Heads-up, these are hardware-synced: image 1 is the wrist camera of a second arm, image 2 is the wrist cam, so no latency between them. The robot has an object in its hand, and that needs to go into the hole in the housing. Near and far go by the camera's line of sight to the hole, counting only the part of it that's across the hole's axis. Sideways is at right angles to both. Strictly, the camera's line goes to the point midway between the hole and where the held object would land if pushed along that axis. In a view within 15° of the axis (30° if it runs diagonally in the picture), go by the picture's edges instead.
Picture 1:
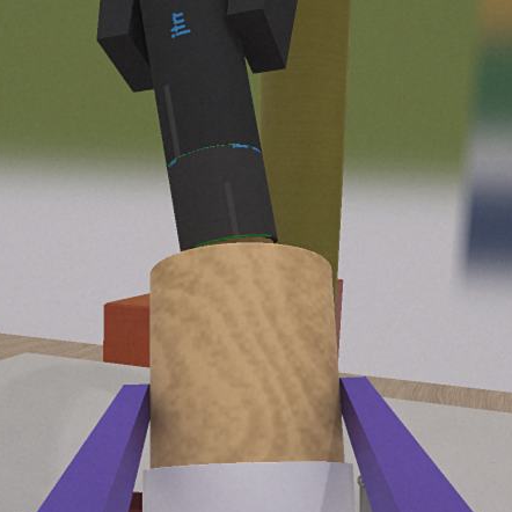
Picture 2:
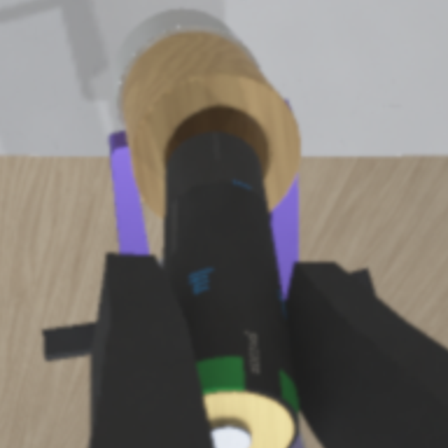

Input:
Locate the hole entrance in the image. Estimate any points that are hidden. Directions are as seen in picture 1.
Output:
(240, 273)
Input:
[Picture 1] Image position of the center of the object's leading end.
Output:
(229, 250)
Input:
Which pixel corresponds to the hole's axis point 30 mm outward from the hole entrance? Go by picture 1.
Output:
(235, 145)
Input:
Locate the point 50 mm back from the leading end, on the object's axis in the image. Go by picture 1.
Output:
(192, 33)
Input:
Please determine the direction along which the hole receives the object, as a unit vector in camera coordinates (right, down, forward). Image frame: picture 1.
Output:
[0.03, 0.97, -0.25]
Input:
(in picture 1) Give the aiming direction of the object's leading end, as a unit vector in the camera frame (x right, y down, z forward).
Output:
[0.17, 0.98, -0.13]
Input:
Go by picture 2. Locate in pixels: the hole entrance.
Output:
(218, 157)
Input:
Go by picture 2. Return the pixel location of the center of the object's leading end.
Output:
(213, 173)
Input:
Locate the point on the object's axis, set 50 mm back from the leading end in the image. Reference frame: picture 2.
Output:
(223, 338)
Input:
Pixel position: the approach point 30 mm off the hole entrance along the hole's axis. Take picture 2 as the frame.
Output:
(245, 219)
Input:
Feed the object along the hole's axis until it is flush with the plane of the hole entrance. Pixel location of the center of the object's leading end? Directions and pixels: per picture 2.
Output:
(210, 165)
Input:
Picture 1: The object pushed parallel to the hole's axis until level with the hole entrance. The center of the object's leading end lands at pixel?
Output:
(230, 271)
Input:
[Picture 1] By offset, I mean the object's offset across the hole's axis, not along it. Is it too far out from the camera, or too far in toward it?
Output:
Too far in toward the camera, 1 mm.
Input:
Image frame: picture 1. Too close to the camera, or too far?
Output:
Too close.
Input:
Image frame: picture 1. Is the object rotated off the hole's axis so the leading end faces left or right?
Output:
Right
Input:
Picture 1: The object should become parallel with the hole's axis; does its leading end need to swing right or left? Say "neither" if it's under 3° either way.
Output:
Left
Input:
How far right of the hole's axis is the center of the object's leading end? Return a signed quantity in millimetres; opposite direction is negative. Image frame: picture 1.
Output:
-2
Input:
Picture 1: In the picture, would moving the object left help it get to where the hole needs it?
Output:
No
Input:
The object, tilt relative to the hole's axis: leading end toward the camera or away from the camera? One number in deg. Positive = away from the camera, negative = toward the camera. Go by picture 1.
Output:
7
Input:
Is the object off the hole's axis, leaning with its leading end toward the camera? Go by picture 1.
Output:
No
